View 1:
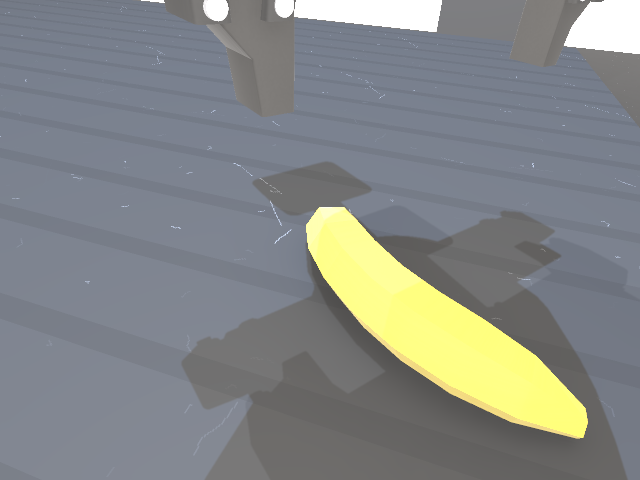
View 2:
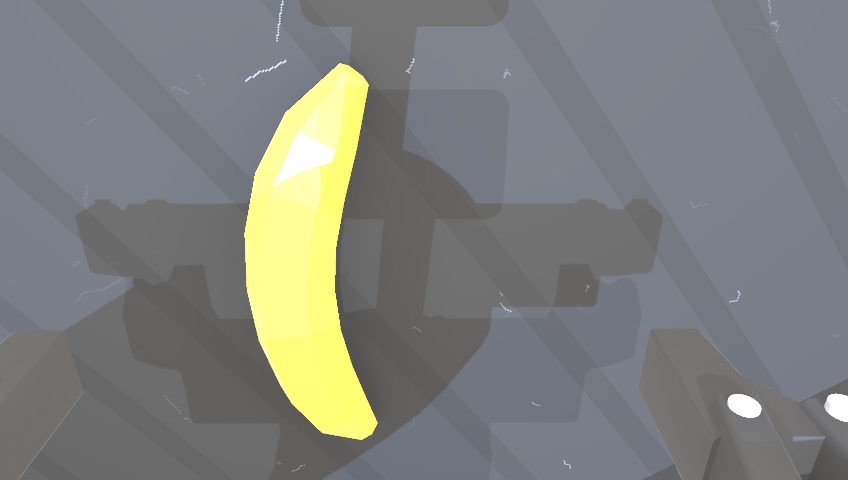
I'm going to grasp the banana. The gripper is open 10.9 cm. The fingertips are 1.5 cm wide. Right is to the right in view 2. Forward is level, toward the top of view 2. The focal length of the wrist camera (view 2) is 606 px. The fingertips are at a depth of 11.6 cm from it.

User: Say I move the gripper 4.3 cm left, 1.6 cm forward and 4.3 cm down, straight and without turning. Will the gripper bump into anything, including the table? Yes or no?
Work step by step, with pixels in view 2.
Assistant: Path of the gripper's tip: (360, 361) to (193, 197)
Height above the table: 7.6 cm to 3.3 cm
Nothing is in the way.
Answer: No
